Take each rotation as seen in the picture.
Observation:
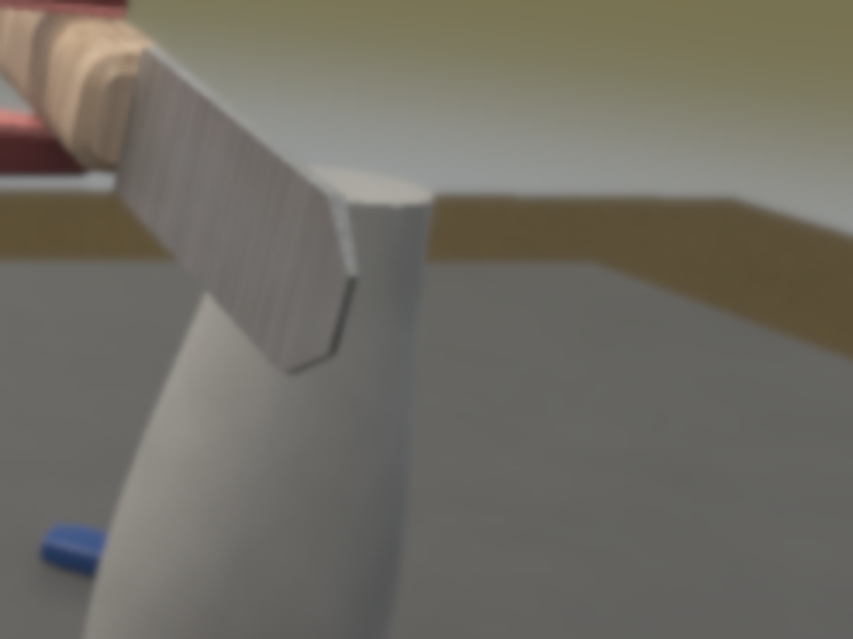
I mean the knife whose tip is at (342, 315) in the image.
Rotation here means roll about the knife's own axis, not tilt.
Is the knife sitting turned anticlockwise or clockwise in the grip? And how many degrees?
1.9 degrees clockwise
